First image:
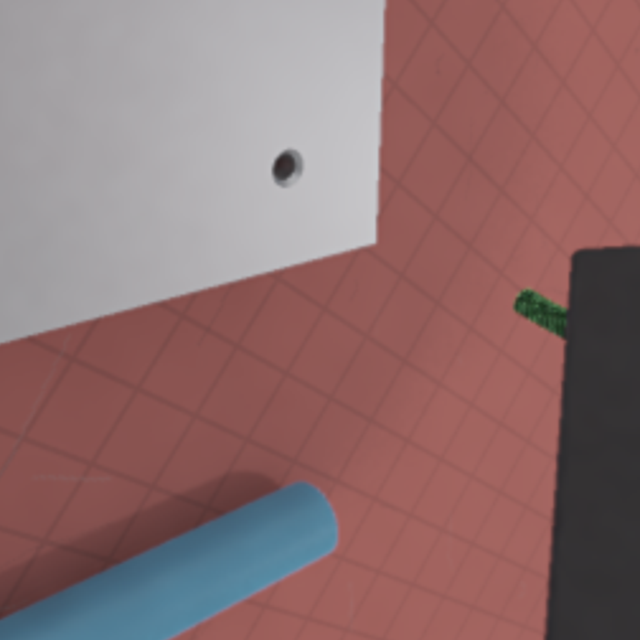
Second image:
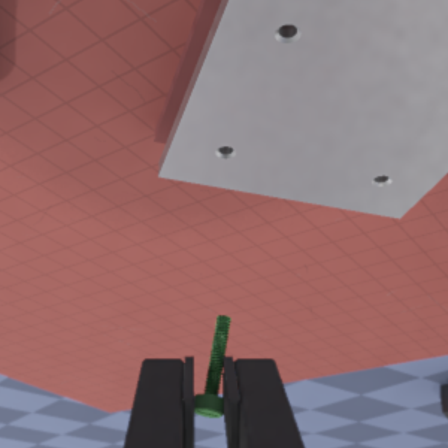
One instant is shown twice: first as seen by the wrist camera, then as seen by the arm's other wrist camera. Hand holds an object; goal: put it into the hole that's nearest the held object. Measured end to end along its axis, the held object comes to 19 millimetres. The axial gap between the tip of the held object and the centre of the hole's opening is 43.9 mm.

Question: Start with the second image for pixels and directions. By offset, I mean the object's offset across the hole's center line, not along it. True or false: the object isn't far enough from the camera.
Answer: True
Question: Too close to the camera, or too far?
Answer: Too close.
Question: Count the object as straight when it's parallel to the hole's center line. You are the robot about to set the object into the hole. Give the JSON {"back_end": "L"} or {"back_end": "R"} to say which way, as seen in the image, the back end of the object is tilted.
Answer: {"back_end": "L"}
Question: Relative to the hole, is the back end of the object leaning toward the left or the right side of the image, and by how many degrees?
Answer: Toward the left side, 8 degrees
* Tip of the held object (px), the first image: (522, 300)
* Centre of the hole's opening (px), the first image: (287, 168)
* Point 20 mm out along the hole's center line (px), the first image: (401, 212)
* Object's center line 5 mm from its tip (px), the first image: (560, 321)
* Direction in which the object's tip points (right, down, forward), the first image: [-0.79, -0.42, 0.44]
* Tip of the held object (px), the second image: (224, 317)
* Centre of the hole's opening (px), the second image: (225, 152)
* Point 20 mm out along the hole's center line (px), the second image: (224, 227)
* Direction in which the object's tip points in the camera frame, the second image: [0.18, -0.86, 0.49]
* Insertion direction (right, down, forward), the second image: [0.04, -0.87, 0.49]
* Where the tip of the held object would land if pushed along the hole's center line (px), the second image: (227, 137)
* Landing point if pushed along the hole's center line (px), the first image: (248, 187)
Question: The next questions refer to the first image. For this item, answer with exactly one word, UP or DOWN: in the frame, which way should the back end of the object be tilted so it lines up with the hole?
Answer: UP
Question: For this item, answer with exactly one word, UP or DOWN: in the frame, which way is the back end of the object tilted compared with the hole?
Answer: DOWN
